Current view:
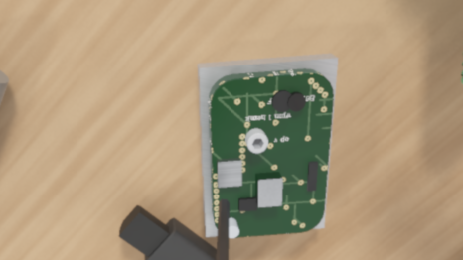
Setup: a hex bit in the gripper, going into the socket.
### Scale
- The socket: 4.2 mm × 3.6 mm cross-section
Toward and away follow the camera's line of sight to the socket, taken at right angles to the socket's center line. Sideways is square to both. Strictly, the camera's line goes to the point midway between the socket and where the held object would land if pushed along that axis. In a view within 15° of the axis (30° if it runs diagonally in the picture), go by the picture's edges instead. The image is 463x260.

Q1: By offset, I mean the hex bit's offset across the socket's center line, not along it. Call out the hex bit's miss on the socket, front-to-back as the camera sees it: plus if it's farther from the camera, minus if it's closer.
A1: +12.8 mm
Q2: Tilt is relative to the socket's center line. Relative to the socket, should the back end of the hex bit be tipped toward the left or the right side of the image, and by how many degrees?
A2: Toward the right side, 11 degrees
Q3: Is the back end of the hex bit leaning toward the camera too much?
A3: No
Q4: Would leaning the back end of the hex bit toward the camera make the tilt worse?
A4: No
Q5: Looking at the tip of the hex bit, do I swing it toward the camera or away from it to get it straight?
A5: Away
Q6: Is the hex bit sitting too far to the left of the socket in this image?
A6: Yes
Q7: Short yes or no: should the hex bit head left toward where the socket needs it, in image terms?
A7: No
